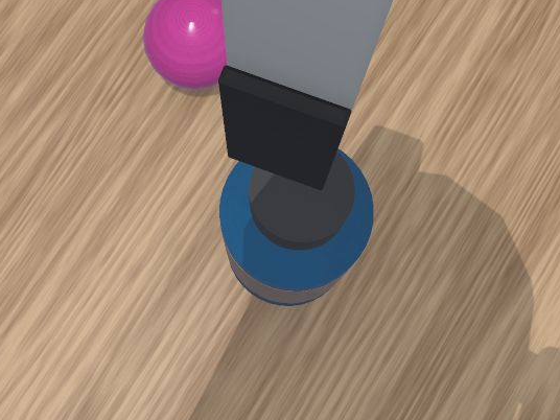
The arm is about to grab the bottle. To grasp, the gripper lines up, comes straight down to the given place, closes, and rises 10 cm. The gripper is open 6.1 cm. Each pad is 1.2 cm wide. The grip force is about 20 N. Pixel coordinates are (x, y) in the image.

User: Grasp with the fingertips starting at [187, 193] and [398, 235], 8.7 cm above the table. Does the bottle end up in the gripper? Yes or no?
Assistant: Yes
